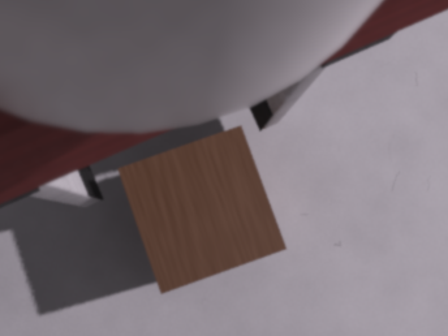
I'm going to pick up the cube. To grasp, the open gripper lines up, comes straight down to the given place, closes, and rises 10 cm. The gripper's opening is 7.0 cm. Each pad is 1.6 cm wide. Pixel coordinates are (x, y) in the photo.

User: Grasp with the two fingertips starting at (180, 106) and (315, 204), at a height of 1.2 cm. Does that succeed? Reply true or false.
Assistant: false
